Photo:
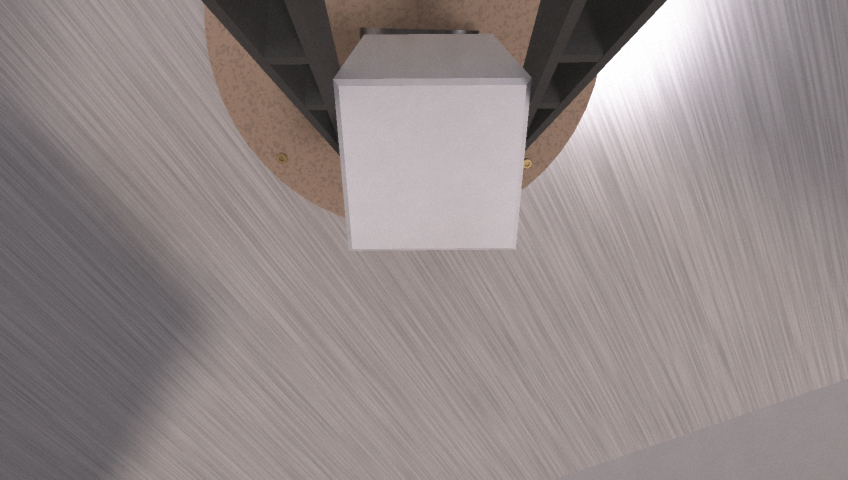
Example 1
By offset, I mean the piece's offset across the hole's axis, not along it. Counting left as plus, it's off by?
-3.5 mm

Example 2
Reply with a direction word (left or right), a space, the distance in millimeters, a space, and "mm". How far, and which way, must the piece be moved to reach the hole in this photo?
left 3.5 mm

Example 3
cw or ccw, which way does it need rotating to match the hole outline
cw
